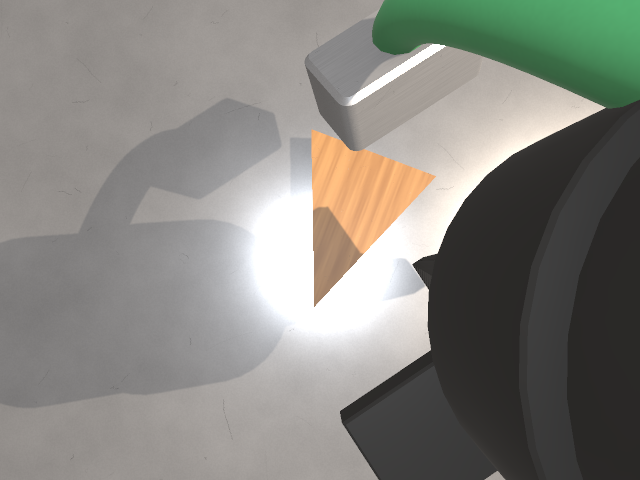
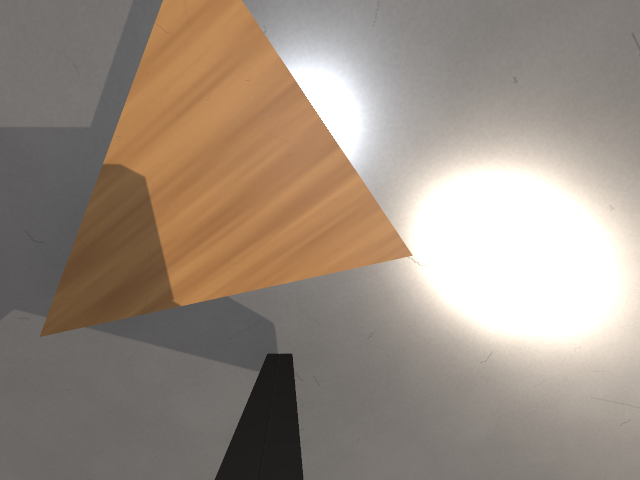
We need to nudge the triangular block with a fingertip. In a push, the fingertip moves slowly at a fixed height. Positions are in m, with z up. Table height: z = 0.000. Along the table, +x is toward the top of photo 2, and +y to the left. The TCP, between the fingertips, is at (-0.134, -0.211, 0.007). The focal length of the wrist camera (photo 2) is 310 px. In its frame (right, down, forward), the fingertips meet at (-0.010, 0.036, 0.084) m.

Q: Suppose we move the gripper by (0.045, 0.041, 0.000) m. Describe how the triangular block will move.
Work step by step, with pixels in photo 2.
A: The push goes from (282, 373) to (85, 215).
In photo 2, it goes mostly left.
The center of mass is at (220, 197).
The push's line passes below the center of mass.
Pushing left, below the center of mass, turns it clockwise.
Answer: It slides, and turns clockwise by about 40° (seen from above).
